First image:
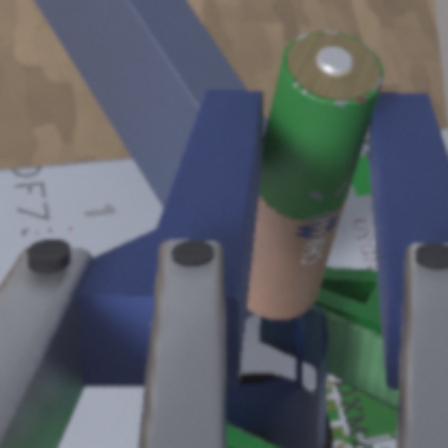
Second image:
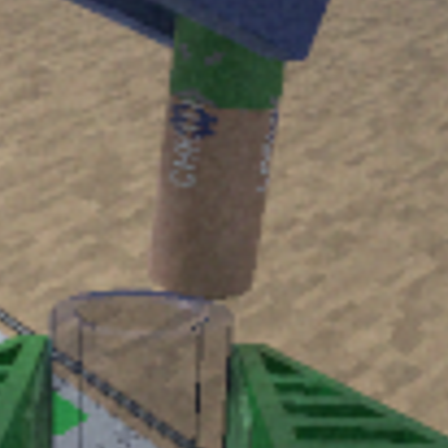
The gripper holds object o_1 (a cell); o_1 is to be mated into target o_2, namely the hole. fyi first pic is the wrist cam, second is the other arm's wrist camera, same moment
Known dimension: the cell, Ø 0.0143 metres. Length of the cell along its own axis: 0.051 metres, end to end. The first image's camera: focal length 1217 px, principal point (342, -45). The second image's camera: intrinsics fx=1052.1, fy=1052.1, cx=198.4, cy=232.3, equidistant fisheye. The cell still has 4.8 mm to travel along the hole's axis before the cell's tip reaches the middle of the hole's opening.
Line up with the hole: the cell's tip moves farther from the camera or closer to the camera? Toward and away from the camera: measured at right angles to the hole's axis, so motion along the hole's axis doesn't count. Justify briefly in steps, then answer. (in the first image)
The first image: tip at (275, 282), hole at (251, 335)
The second image: tip at (199, 279), hole at (142, 311)
Let g be the gap along the axis, d the offset away from the first image's camera, and s the offset to the right in the first image
s ≈ 4.0 mm
In the first image it looks 7.9 mm out along the axis: 0.55 g + 0.83 d - 0.01 s = 7.9
In the second image it looks 4.5 mm out along the axis: 0.97 g + 0.13 d - 0.23 s = 4.5
Solving: g = 4.7 mm, d = 6.4 mm
So: Closer

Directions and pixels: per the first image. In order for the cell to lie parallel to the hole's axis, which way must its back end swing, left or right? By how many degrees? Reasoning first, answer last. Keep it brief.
Tip at (275, 282)
50 mm back along its center line: (333, 64)
If it were straight, that would be at (271, 61)
The difference has a component of 62.3 px right
At about 7.3 px/mm, that's 62.3 / 7.3 = 8.5 mm
Its back end leans asin(8.5 / 50) = 10° that way, so its tip points left
So: 10 degrees left

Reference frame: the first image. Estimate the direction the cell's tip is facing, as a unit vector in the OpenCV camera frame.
[-0.19, 0.76, 0.62]

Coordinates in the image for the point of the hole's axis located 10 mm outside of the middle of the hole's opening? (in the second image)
(144, 238)

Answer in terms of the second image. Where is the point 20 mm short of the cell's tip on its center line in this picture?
(219, 134)

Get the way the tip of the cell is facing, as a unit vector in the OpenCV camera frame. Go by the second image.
[-0.12, 0.94, 0.33]

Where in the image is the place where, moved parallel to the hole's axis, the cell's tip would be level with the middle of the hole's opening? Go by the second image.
(198, 314)

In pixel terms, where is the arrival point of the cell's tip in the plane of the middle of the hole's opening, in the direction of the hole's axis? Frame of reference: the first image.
(275, 300)
